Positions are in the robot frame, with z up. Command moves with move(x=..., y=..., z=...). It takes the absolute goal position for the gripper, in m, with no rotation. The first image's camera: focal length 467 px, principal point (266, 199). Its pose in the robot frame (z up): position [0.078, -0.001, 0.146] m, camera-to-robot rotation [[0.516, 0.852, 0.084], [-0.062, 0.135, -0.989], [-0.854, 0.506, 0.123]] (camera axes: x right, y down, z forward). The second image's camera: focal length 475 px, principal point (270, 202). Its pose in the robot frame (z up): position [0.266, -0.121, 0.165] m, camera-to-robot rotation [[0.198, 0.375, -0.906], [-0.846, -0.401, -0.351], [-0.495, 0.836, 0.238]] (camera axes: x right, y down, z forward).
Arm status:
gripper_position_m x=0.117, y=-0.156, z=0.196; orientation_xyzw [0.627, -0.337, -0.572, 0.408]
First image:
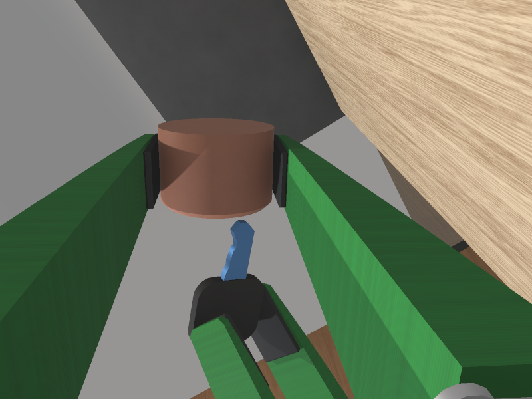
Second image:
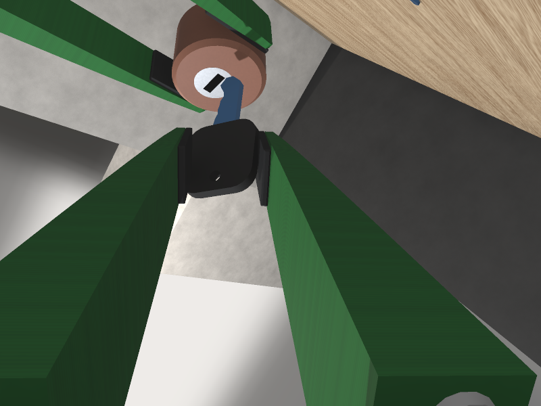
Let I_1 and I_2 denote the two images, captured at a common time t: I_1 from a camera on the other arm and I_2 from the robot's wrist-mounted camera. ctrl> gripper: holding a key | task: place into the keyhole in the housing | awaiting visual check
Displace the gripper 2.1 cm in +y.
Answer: move(x=0.117, y=-0.135, z=0.196)
